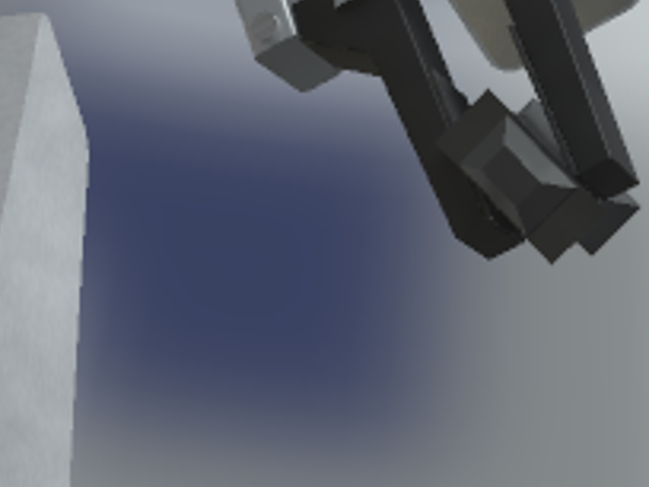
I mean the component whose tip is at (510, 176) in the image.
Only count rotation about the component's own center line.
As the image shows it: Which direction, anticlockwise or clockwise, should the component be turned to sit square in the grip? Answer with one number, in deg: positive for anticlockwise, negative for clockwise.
-18

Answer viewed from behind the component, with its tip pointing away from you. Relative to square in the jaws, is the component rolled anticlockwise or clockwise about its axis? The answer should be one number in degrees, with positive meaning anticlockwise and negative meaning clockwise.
-18

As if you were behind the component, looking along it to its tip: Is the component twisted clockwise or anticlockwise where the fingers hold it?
Clockwise

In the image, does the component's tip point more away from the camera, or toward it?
Toward
